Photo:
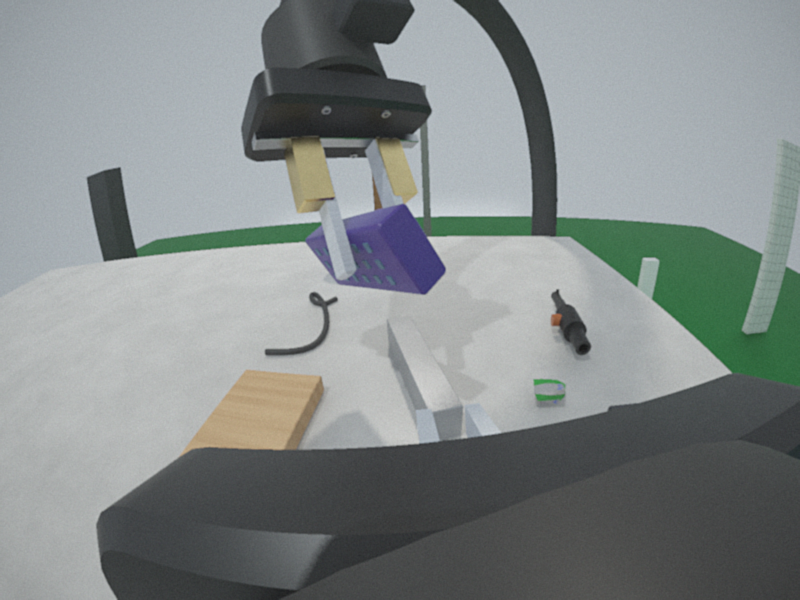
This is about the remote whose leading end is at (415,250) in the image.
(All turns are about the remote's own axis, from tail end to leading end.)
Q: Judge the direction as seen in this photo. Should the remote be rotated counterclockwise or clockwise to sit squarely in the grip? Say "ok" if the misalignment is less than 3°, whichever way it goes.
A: clockwise
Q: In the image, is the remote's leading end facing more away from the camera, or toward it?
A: toward
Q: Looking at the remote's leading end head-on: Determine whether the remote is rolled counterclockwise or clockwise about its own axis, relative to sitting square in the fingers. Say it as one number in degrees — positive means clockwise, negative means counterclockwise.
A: -31
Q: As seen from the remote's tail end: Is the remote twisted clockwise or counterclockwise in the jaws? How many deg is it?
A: 31° clockwise
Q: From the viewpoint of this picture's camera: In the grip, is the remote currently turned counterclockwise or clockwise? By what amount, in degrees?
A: 31° counterclockwise
